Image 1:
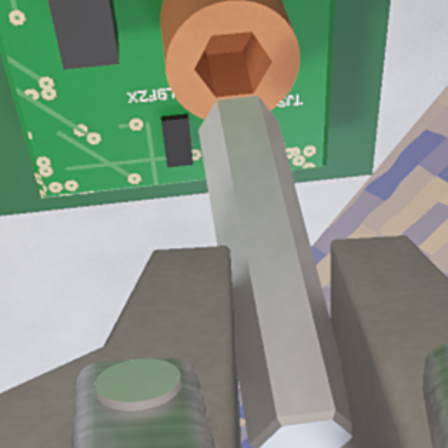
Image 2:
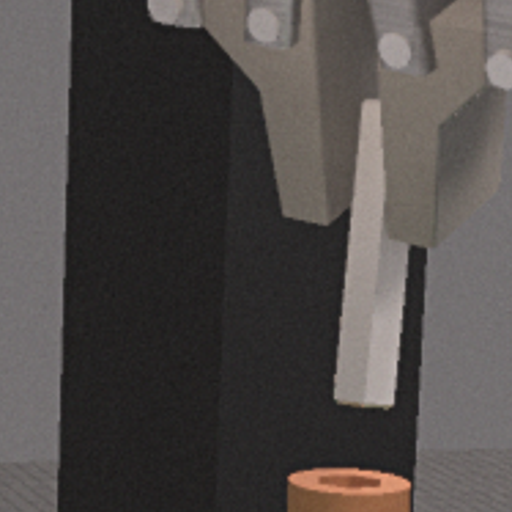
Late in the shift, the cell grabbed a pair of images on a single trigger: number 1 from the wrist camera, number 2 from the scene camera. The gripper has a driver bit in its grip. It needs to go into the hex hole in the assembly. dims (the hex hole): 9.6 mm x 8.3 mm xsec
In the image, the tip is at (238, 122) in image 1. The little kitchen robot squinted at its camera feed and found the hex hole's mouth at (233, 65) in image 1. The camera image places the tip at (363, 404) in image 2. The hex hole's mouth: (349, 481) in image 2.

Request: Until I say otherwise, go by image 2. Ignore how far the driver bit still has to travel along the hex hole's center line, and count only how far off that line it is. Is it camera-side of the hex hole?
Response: No.
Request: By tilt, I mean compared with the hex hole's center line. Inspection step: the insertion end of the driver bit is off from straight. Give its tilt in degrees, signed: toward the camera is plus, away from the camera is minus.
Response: 6°
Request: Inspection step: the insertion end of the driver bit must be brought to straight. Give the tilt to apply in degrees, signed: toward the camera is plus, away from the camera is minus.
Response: -6°
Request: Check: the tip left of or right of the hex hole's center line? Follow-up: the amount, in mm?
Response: Right, 1.3 mm
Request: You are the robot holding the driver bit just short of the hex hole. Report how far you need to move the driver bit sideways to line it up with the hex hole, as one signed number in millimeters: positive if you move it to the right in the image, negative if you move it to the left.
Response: -1.3 mm
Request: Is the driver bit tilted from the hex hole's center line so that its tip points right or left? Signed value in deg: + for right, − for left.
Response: -3
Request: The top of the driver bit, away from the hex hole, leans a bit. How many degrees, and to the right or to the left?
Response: 3° to the right
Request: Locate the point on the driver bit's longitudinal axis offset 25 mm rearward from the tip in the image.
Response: (381, 215)
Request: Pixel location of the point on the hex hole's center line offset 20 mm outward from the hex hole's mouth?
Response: (356, 332)
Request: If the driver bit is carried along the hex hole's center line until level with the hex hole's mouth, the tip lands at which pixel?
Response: (359, 480)
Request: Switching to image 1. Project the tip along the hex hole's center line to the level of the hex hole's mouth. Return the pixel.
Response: (227, 75)
